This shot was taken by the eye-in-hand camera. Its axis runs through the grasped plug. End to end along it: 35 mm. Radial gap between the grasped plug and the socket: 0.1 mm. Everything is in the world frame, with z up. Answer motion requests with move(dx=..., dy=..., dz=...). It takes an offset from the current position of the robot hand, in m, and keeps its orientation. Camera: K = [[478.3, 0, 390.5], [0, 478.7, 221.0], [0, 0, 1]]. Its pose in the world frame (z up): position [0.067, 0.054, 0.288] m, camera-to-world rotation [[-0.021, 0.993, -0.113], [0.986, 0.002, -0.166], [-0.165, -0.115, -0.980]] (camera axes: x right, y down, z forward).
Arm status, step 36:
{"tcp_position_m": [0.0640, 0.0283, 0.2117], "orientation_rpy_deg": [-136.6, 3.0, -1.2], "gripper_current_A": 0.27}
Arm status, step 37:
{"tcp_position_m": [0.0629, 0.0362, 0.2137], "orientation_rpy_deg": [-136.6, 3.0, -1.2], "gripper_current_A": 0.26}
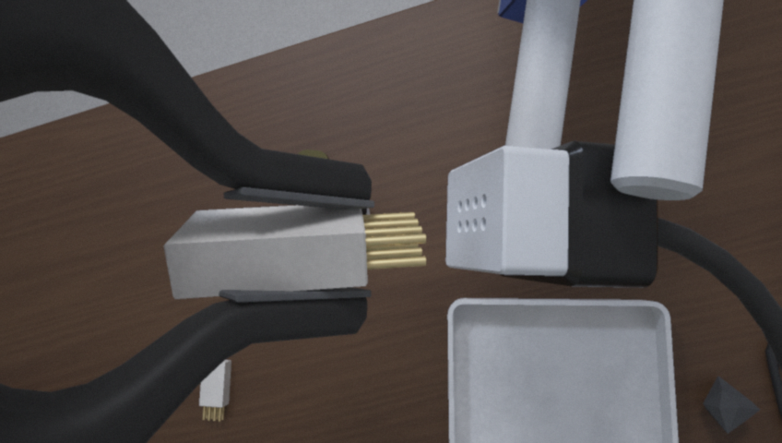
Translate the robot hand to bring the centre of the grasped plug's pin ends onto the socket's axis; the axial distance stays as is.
move(dx=-0.0041, dy=-0.0003, dz=-0.0008)
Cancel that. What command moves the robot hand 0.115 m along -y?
move(dx=0.0000, dy=-0.1150, dz=0.0000)
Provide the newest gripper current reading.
0.26 A
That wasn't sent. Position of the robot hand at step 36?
[0.0640, 0.0283, 0.2117]
